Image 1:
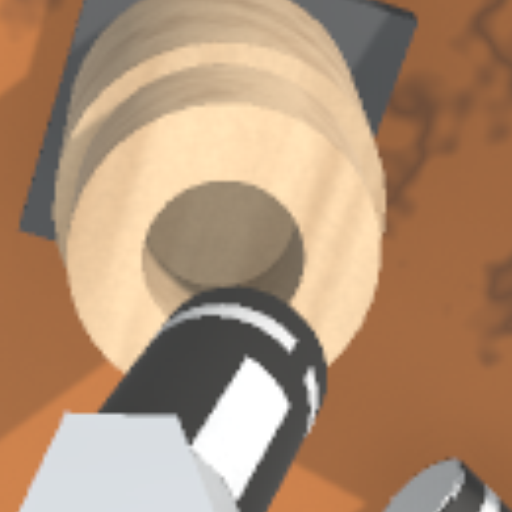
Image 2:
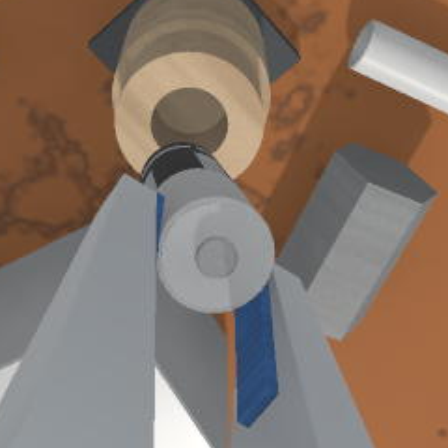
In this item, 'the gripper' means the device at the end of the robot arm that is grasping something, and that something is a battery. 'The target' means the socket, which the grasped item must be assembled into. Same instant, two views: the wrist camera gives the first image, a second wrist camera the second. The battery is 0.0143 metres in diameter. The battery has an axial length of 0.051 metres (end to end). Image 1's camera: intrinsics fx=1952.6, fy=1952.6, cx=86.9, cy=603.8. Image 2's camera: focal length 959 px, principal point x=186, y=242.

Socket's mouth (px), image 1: x=223, y=260
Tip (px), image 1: x=240, y=369
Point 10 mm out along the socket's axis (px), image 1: x=226, y=296
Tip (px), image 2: x=181, y=183
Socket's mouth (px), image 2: x=189, y=124
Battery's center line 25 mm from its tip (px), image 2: x=195, y=213
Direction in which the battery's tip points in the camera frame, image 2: [-0.09, -0.23, 0.97]
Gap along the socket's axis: 26.6 mm
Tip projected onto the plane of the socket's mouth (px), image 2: x=185, y=127
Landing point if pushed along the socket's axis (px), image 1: x=231, y=263
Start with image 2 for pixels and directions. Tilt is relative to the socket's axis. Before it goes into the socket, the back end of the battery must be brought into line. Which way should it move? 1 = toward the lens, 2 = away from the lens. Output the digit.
2
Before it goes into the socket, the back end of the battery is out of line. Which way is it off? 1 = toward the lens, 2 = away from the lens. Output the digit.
1
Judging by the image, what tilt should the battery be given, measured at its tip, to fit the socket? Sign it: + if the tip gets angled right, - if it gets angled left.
5°
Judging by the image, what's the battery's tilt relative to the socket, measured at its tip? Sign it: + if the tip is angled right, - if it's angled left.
-5°
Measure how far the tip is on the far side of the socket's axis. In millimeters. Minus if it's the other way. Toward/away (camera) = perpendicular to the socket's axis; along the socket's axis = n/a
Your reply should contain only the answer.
0.5
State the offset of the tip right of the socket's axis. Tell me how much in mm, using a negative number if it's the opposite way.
-0.6
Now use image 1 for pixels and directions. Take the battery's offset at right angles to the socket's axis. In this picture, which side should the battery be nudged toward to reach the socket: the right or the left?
It should be nudged toward the left.
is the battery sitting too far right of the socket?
yes
